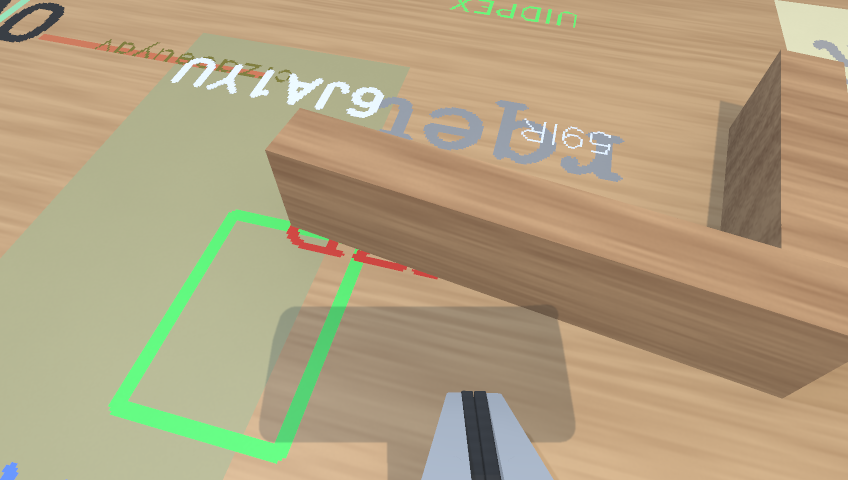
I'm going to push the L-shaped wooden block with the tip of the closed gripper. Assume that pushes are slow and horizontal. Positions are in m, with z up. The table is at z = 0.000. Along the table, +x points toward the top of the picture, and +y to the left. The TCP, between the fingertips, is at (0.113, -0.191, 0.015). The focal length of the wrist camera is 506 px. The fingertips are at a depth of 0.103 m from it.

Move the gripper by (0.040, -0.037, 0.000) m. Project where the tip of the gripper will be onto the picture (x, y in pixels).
(609, 243)

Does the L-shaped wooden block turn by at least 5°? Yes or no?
No
